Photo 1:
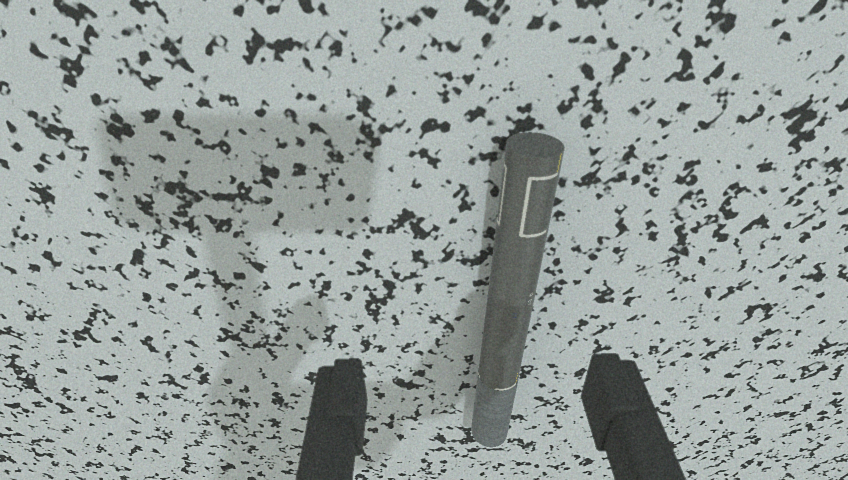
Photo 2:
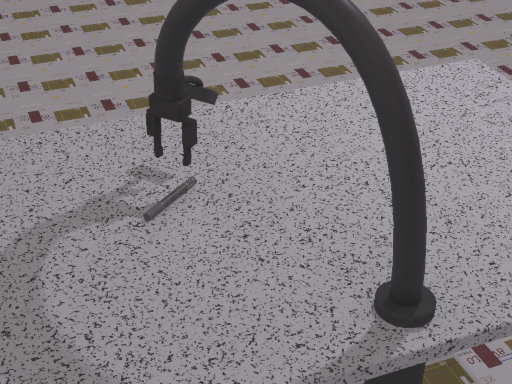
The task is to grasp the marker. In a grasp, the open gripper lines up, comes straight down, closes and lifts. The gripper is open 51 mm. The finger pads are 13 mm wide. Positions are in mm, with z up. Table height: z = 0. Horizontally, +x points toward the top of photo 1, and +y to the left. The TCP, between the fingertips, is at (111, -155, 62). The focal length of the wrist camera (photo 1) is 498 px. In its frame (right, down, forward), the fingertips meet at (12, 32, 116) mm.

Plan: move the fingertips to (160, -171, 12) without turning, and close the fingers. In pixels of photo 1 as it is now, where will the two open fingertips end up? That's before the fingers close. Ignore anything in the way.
(432, 95) and (635, 90)

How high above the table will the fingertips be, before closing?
12 mm

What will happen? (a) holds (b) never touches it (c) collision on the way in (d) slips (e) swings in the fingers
b

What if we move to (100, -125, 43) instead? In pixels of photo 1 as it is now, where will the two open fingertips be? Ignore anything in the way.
(264, 347) and (449, 343)
